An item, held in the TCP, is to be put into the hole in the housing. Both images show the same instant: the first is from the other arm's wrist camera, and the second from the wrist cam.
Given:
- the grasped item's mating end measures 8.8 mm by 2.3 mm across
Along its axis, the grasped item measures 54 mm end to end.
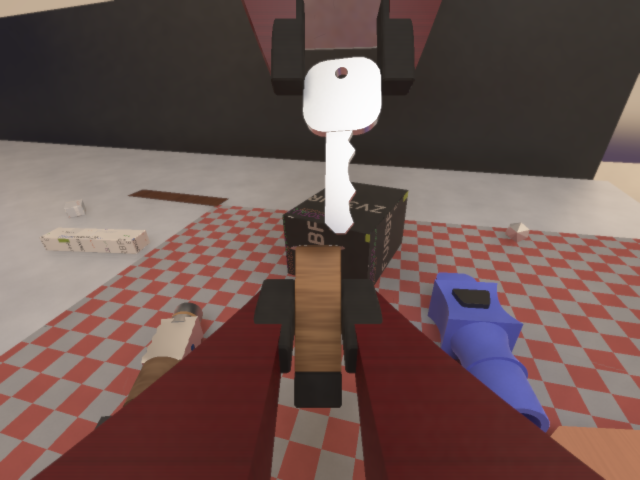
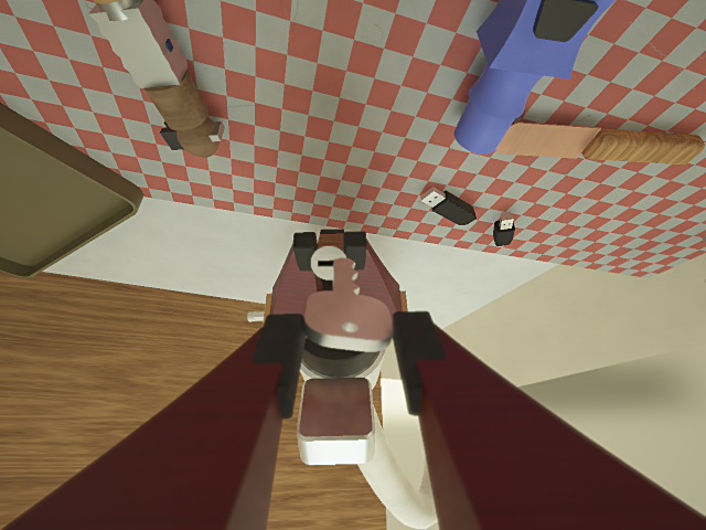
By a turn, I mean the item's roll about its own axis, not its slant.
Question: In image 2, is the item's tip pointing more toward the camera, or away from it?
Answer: Away

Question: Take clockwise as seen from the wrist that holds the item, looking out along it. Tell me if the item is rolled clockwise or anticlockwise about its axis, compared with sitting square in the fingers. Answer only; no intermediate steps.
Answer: Clockwise

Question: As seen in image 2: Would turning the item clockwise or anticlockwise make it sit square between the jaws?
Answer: Anticlockwise
